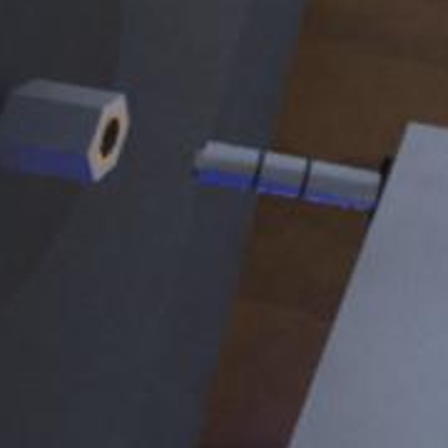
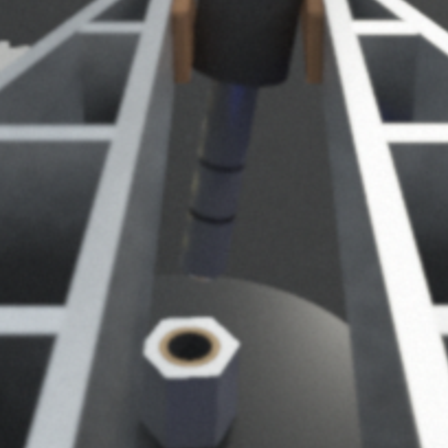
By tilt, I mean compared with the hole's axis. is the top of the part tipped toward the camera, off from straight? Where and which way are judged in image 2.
no

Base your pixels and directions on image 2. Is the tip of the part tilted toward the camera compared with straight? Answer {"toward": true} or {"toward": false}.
{"toward": true}

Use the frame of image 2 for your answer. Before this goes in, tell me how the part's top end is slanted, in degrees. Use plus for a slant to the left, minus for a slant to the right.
-8°

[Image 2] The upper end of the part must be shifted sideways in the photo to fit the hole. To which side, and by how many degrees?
Left, 8°

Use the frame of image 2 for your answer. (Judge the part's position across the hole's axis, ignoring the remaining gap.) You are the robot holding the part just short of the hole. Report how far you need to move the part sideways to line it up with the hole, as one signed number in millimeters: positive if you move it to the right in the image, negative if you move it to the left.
-1 mm

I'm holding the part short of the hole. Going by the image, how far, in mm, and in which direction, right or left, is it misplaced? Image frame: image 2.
1 mm, right
